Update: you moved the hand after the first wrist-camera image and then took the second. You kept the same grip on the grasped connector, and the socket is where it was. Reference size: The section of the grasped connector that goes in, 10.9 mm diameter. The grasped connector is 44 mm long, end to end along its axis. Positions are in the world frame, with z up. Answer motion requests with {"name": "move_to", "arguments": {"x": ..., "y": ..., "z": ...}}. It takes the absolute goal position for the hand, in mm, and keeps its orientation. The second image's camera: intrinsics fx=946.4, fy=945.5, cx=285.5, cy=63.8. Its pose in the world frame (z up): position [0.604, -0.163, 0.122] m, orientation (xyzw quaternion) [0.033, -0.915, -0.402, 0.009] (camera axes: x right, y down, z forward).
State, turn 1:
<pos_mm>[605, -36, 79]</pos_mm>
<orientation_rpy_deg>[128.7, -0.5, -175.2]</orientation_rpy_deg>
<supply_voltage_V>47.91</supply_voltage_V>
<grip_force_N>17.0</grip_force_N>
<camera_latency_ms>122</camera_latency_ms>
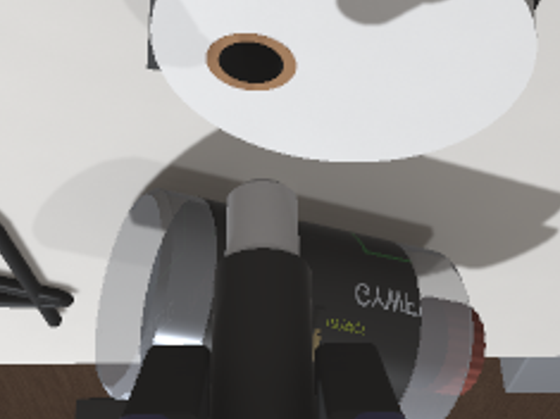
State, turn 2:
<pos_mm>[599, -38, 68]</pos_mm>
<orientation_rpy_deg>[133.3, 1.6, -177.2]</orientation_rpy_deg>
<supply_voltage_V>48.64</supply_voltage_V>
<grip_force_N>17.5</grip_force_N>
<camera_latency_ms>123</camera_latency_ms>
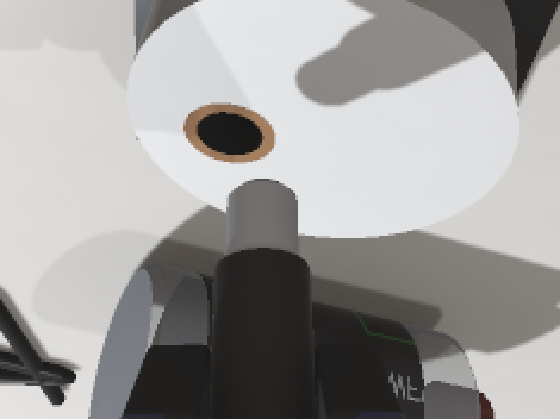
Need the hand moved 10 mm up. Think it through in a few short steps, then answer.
Now at [599, -38, 68]
Move by [0, 0, 10]
x: 599 + 0 = 599
y: -38 + 0 = -38
z: 68 + 10 = 78
Final answer: {"name": "move_to", "arguments": {"x": 599, "y": -38, "z": 78}}

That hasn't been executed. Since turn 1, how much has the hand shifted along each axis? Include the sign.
[-6, -2, -11]
